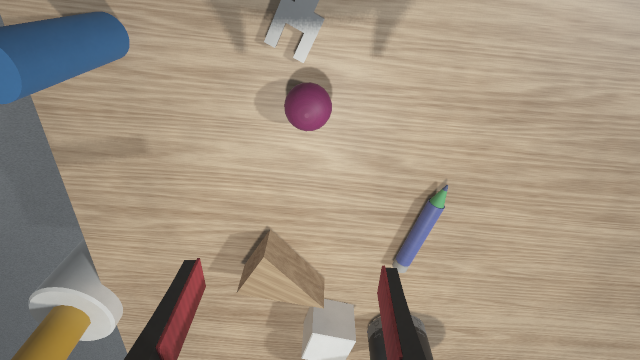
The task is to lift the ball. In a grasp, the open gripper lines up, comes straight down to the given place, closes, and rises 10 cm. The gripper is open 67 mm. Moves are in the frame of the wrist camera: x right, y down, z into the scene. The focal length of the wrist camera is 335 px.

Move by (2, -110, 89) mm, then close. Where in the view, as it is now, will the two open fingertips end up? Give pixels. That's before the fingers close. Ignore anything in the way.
(254, 64) and (358, 67)

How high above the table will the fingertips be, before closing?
23 mm

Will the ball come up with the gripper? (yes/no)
no

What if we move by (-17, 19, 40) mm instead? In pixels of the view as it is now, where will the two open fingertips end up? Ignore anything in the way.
(197, 289) and (331, 294)

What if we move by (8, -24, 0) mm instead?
(225, 210) and (400, 216)

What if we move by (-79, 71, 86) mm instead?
(126, 346) and (231, 350)

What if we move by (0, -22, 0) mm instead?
(203, 215) and (379, 222)
